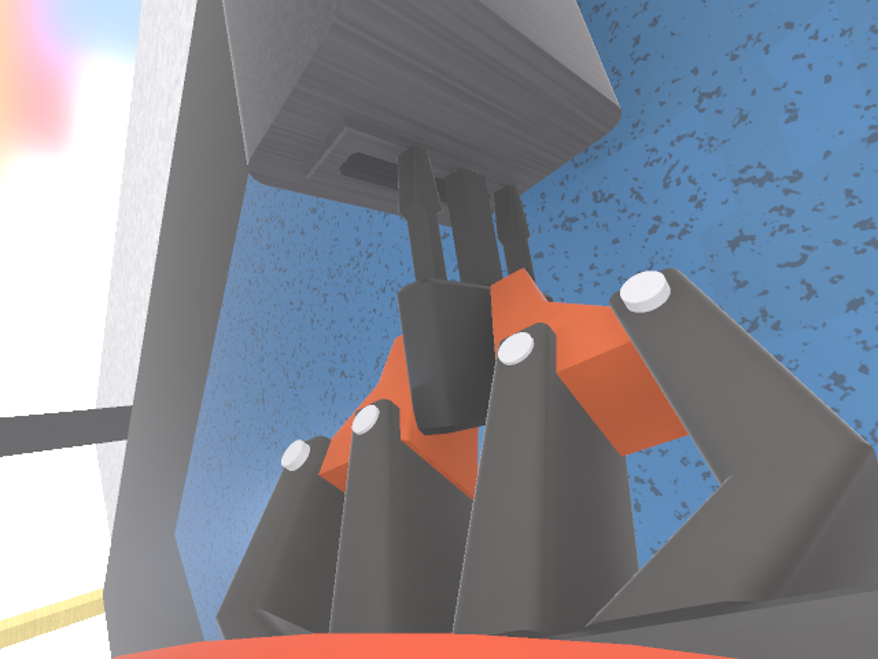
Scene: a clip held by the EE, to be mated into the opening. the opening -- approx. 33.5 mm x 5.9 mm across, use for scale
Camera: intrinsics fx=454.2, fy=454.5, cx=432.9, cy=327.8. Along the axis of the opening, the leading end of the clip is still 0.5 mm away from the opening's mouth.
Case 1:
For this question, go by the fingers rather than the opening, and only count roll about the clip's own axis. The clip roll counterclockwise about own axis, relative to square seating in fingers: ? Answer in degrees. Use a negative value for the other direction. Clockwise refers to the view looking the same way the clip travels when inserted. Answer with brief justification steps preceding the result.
Across its leading end, its midline runs from (455, 179) to (473, 169)
Square in the fingers, that would run from (453, 179) to (474, 170)
So it's rolled about 15° counterclockwise
=> +15

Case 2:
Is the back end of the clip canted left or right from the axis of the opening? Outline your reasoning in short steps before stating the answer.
Leading end at (463, 174)
30 mm back along its center line: (491, 336)
If it were straight, that would be at (509, 330)
The difference has a component of 18.5 px left
At about 6.04 px/mm, that's 18.5 / 6.04 = 3.1 mm
Its back end leans asin(3.1 / 30) = 6° that way, so its leading end points right
=> left

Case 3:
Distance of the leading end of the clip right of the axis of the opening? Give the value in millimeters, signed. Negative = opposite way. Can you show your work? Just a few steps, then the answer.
Leading end at (463, 174), opening at (423, 185)
Gap along the axis ≈ 0.5 mm
Pushed straight in, it lands at (463, 172)
Its miss has a component of 42.0 px right
Scale that way ≈ 5.52 px/mm
Offset = 42.0 / 5.52 = 7.6 mm
=> +7.6

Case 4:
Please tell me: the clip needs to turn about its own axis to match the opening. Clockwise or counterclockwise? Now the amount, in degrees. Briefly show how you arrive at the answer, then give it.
Across its leading end, its midline runs from (455, 179) to (473, 169)
Matched to the opening, that would run from (455, 180) to (472, 168)
So it's rolled about 2° clockwise
=> counterclockwise, 2°

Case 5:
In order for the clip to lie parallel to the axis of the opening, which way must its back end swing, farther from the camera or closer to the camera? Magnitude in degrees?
closer, 5°

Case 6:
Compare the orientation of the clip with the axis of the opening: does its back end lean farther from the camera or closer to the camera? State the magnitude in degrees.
farther, 5°
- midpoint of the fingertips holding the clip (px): (483, 340)
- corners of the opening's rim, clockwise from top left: (354, 150), (493, 195), (473, 210), (335, 172)
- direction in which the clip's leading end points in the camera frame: [-0.15, -0.98, 0.17]
